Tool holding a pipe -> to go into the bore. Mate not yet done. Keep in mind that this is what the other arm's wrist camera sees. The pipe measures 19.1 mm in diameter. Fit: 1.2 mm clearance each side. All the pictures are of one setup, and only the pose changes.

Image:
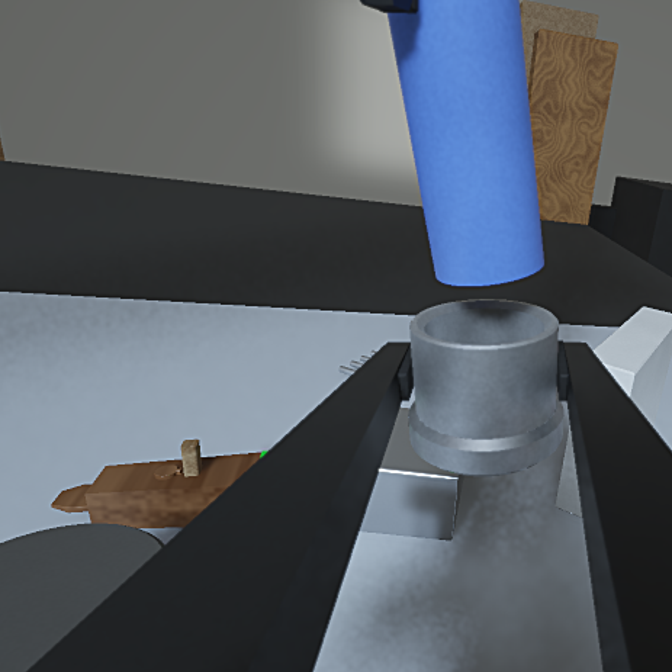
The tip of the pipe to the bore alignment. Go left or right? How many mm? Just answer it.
left, 1 mm
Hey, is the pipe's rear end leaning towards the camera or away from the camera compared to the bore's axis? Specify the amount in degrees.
towards, 3°
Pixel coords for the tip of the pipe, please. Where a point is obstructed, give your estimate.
[490, 268]
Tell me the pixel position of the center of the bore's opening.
[484, 319]
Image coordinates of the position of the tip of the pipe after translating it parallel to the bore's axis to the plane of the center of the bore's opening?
[491, 316]
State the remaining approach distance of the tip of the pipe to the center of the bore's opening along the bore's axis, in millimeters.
9 mm

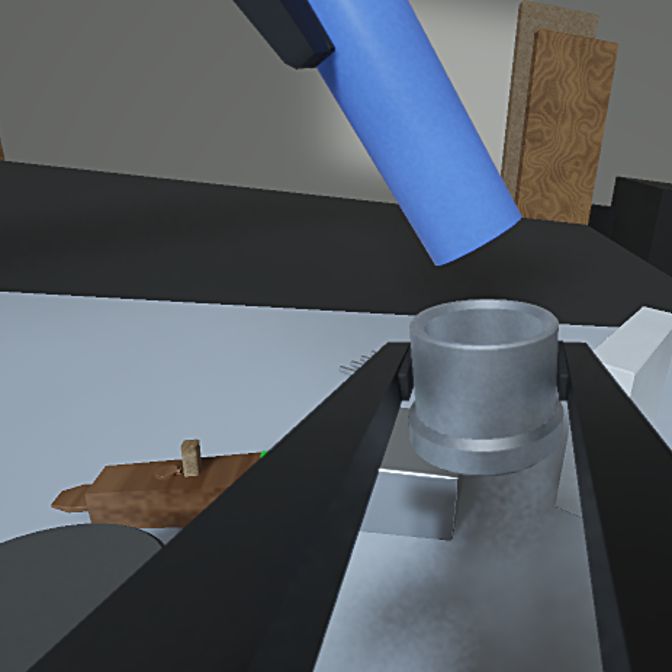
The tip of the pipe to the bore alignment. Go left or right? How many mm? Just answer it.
right, 1 mm
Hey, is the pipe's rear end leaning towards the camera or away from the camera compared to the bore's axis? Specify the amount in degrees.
away, 3°
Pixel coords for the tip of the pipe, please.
[478, 240]
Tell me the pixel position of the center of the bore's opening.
[484, 319]
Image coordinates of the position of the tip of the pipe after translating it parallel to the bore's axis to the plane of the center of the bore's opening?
[479, 299]
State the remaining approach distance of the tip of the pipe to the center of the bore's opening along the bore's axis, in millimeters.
12 mm

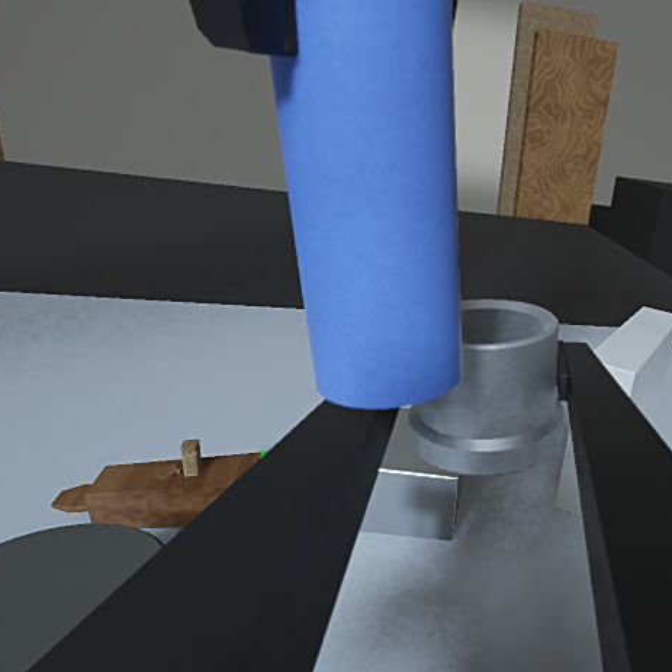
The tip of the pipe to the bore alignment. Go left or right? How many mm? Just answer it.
right, 15 mm
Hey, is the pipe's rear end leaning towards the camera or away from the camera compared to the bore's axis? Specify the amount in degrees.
0°
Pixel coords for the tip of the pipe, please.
[391, 375]
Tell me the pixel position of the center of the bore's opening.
[484, 319]
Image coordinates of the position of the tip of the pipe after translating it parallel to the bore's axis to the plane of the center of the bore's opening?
[391, 378]
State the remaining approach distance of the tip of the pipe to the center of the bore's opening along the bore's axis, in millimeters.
1 mm

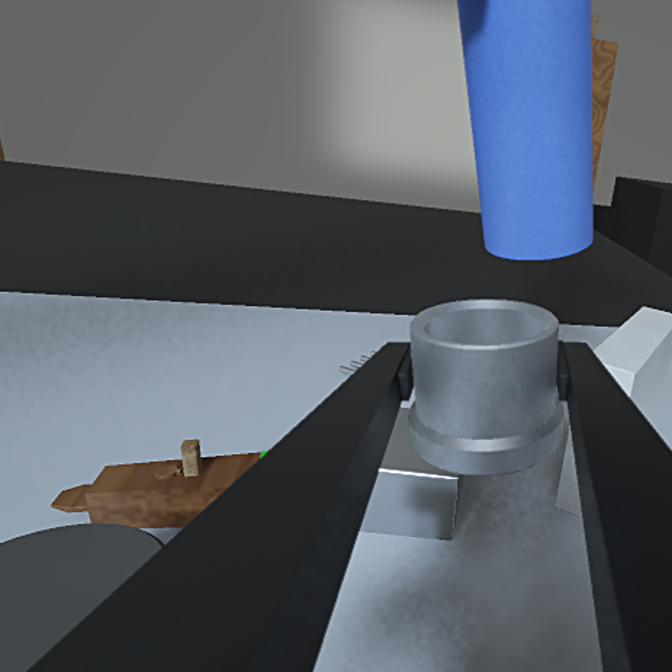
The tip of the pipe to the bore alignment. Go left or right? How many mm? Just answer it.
left, 10 mm
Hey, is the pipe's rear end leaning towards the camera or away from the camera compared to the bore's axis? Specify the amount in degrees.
towards, 8°
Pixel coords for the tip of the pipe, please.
[538, 240]
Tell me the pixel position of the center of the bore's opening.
[484, 319]
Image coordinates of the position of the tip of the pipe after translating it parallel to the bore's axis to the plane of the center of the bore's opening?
[537, 313]
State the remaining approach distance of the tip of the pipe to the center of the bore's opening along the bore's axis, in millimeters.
14 mm

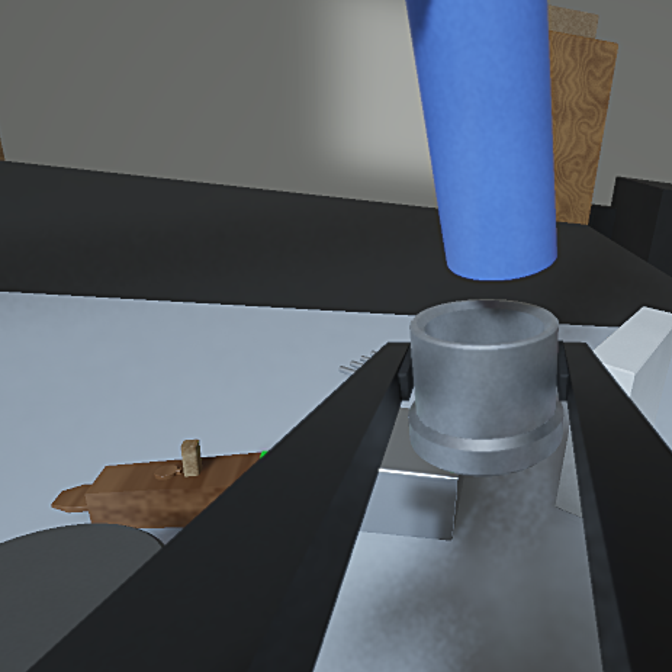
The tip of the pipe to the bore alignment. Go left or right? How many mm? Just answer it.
left, 3 mm
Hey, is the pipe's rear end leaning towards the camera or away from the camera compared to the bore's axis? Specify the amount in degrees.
towards, 10°
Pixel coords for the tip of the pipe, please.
[502, 256]
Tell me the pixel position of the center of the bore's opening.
[484, 319]
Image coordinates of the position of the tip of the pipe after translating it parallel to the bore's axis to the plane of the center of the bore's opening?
[502, 317]
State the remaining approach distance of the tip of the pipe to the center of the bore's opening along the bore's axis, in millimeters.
11 mm

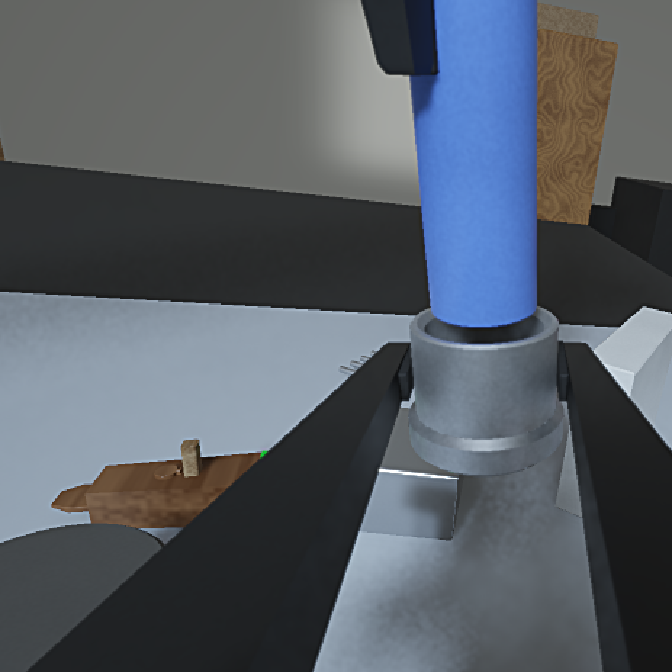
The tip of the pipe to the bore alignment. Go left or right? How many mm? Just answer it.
0 mm
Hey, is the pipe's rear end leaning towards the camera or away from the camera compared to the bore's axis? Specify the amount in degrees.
towards, 4°
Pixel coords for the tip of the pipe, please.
[484, 305]
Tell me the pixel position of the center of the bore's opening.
[484, 319]
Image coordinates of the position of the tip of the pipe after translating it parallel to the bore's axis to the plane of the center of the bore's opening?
[484, 316]
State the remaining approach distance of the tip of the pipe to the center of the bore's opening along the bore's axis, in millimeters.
2 mm

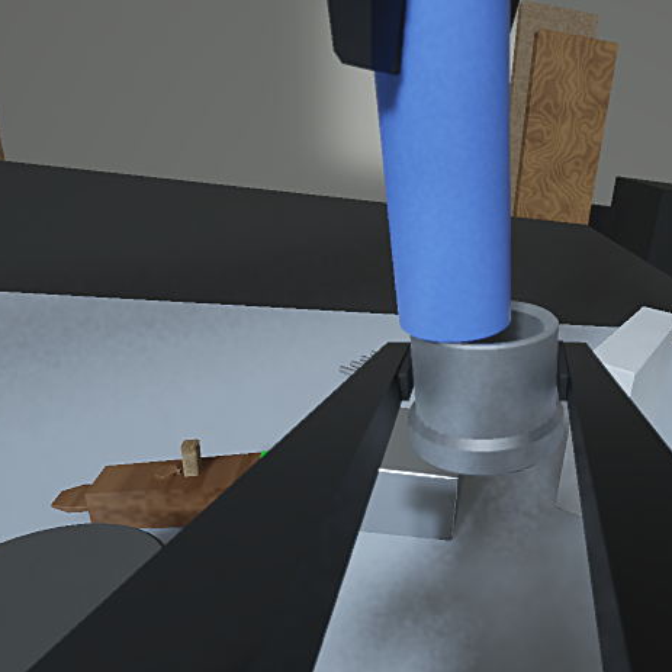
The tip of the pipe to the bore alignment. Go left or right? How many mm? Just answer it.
right, 5 mm
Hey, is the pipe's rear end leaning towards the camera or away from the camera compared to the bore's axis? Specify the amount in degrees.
towards, 4°
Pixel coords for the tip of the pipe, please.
[455, 318]
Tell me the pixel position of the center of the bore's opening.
[484, 319]
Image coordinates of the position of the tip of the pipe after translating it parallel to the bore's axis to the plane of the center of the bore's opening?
[456, 325]
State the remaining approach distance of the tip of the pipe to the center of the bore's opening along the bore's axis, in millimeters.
1 mm

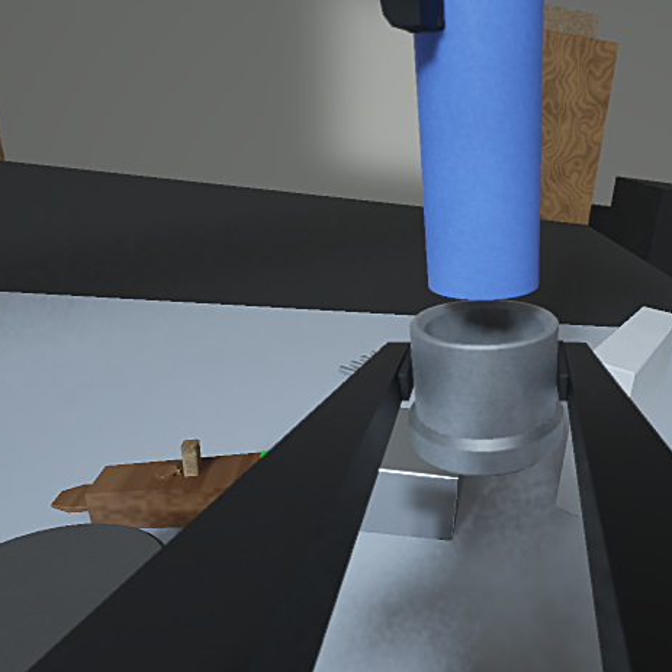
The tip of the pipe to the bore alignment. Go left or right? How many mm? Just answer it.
0 mm
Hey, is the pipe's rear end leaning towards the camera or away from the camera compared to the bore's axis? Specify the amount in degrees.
0°
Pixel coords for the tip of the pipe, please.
[484, 284]
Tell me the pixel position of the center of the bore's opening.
[484, 319]
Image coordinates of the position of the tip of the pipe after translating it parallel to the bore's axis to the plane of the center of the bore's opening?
[484, 319]
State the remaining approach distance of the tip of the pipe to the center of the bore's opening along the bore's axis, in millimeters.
7 mm
